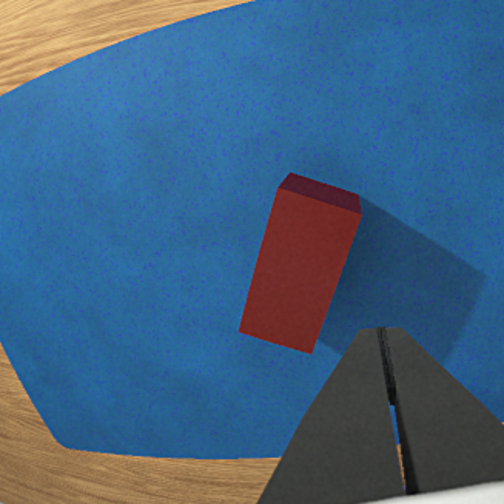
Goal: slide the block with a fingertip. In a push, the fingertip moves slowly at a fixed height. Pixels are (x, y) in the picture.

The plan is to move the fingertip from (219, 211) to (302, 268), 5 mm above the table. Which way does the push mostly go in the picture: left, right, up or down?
right

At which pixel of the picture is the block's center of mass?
(299, 261)

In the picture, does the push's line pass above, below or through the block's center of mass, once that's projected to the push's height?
Below it

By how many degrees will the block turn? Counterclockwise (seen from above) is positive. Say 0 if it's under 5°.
19
